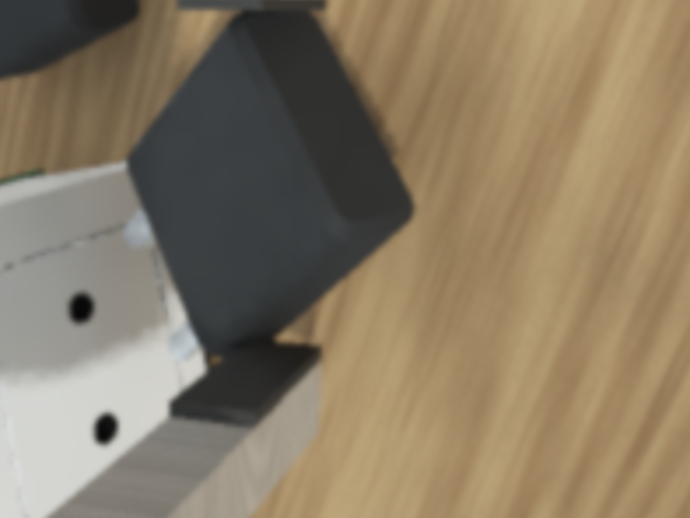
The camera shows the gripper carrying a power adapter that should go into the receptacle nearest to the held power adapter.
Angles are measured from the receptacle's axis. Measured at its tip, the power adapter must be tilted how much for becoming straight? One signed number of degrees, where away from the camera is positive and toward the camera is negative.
-13°

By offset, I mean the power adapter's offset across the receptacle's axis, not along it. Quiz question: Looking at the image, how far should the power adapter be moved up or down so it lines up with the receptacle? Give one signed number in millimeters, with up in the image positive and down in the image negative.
-12 mm

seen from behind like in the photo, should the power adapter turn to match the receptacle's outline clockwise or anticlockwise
anticlockwise

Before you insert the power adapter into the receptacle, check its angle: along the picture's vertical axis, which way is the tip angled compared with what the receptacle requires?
Down

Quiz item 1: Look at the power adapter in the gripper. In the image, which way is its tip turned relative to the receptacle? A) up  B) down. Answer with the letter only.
B

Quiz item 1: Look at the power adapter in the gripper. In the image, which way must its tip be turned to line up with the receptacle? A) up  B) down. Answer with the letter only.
A

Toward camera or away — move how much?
2 mm toward the camera.

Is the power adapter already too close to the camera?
No

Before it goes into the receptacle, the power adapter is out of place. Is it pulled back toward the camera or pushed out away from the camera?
Pushed out
